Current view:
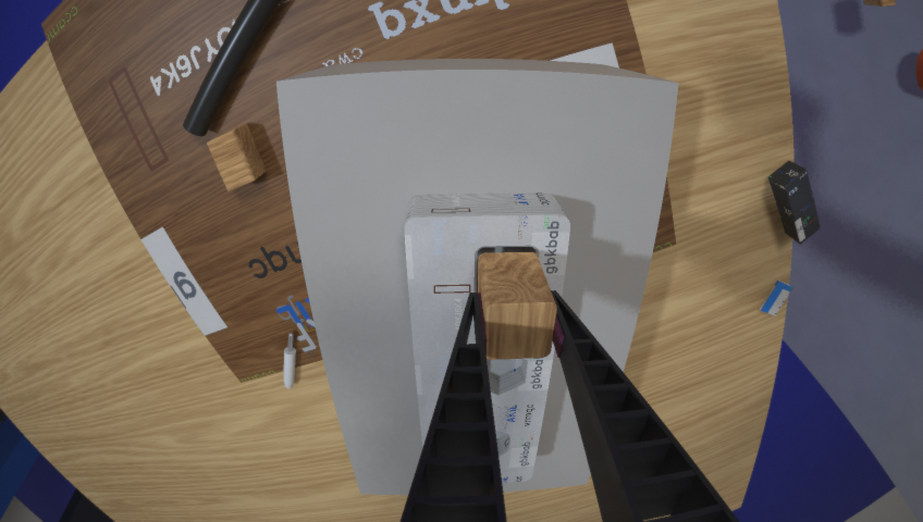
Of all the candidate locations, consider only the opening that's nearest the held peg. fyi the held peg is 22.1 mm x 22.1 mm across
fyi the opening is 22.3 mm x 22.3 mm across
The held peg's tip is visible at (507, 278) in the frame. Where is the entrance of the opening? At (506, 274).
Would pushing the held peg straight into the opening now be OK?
Yes. It's lined up and straight, so guide it straight in.
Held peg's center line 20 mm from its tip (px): (514, 308)
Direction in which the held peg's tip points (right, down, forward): [-0.03, -0.48, 0.88]

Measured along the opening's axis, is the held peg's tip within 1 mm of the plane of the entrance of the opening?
No
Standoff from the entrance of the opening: 0.27 cm
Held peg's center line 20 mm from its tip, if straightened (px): (514, 308)
